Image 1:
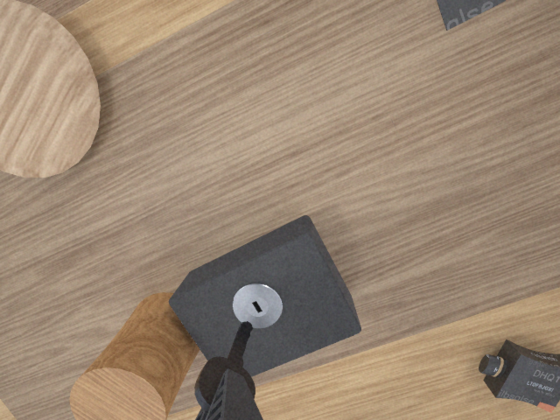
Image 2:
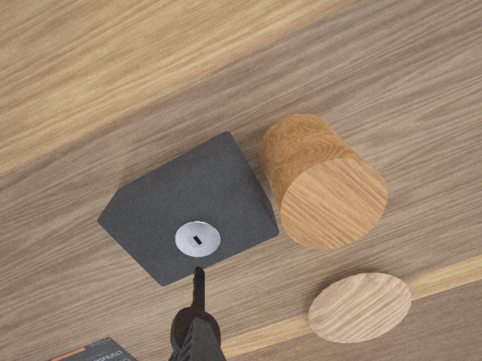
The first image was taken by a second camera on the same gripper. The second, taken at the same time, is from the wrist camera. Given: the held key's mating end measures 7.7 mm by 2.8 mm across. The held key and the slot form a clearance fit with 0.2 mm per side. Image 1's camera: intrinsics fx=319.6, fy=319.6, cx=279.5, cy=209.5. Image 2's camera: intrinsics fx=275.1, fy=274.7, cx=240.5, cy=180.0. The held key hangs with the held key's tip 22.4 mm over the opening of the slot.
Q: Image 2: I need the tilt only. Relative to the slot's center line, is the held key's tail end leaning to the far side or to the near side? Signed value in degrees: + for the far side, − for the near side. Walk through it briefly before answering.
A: Tip at (198, 268)
30 mm back along its center line: (197, 309)
If it were straight, that would be at (193, 310)
The difference has a component of 0.7 px to the near side
At about 1.27 px/mm, that's 0.7 / 1.27 = 0.6 mm
Its tail end leans asin(0.6 / 30) = 1° that way, so its tip points to the far side
Answer: -1

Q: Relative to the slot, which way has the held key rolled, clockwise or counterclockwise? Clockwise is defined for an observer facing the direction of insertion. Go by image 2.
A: counterclockwise

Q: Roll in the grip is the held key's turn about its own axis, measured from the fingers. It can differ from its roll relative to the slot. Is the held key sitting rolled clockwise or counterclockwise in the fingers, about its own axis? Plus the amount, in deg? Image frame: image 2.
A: counterclockwise, 4°

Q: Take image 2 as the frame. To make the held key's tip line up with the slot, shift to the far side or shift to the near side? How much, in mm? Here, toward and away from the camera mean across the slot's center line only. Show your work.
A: Image 2: tip at (198, 268), slot at (197, 240)
Image 1: tip at (248, 324), slot at (257, 306)
Let g be the gap along the axis, d the offset away from image 2's camera, and s the offset to the right in image 2
s ≈ 2.6 mm
In image 2 it looks 16.8 mm out along the axis: 0.64 g + 0.77 d - 0.01 s = 16.8
In image 1 it looks 9.7 mm out along the axis: 0.54 g - 0.84 d + 0.05 s = 9.7
Solving: g = 22.6 mm, d = 3.1 mm
Answer: near side, 3.1 mm
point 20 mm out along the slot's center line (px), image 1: (252, 326)
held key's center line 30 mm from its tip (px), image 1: (234, 364)
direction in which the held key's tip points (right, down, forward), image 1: [0.11, -0.27, 0.96]
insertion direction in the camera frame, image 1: [0.06, -0.26, 0.96]
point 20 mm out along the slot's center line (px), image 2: (195, 261)
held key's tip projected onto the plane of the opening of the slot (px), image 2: (201, 244)
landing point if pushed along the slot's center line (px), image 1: (253, 301)
